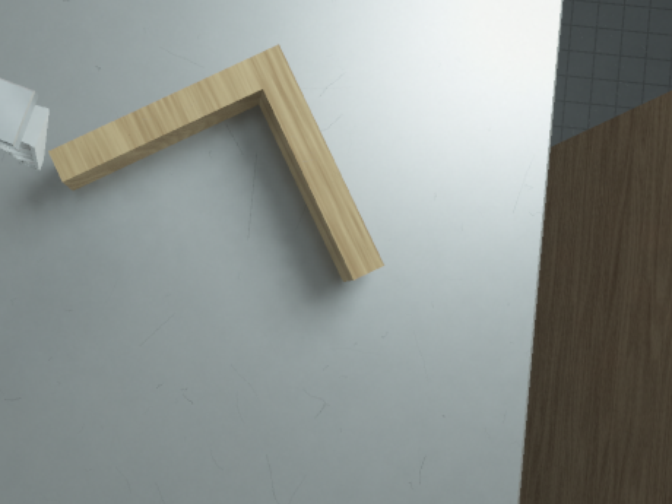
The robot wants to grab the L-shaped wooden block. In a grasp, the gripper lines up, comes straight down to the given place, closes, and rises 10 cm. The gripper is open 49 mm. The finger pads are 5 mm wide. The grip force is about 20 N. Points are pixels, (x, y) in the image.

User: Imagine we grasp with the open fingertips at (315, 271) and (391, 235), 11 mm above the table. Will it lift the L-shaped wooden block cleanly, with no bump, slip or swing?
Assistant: Yes
